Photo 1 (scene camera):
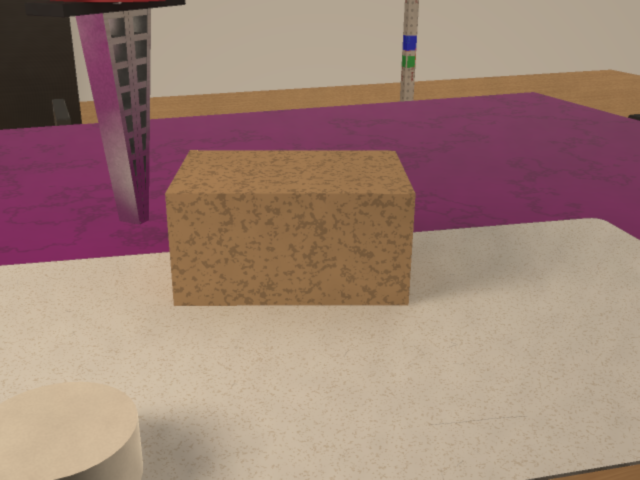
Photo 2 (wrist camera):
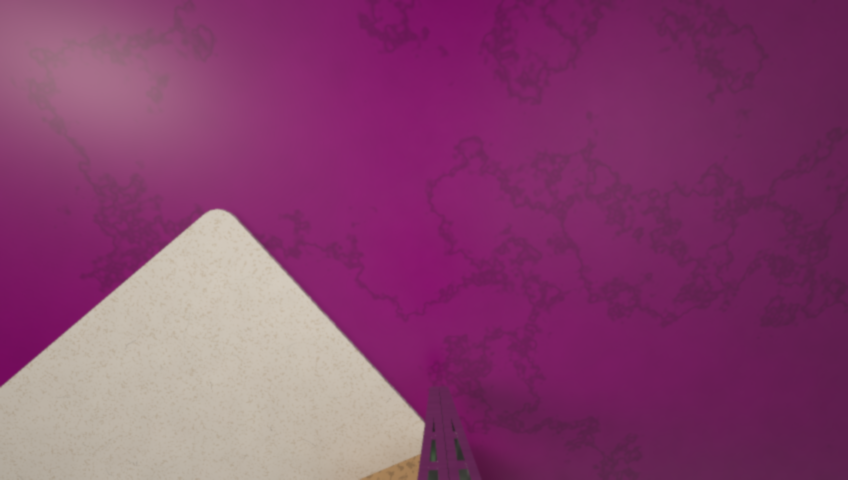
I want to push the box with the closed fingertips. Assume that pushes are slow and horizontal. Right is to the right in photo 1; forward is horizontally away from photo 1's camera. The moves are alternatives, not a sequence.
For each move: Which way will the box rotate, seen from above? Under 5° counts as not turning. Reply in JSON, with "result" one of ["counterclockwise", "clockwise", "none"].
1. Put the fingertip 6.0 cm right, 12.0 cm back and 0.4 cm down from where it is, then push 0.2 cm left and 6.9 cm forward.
{"result": "clockwise"}
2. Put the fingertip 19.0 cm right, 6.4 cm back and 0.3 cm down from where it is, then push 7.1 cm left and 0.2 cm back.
{"result": "clockwise"}
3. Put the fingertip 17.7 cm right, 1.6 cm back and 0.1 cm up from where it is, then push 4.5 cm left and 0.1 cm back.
{"result": "counterclockwise"}
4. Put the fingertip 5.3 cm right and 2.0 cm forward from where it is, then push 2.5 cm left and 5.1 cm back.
{"result": "counterclockwise"}
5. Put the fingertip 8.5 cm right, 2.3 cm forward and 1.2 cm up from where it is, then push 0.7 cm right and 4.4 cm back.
{"result": "none"}
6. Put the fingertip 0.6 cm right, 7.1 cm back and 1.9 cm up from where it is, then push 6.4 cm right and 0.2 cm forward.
{"result": "counterclockwise"}
